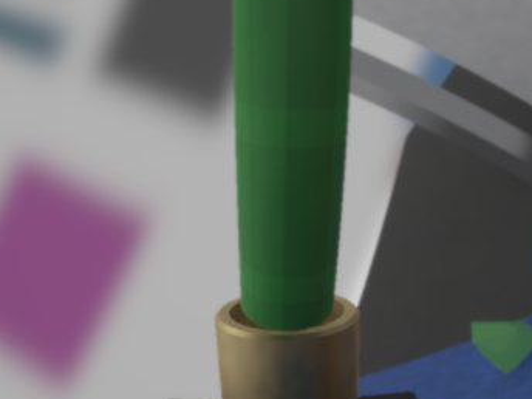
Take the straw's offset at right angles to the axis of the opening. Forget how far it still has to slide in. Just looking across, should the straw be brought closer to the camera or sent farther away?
farther away
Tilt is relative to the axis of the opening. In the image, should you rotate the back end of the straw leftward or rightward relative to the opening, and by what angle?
Leftward, 3°
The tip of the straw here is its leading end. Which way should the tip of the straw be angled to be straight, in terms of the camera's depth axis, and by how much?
Toward the camera, 20°
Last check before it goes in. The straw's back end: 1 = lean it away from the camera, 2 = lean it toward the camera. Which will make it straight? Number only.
1
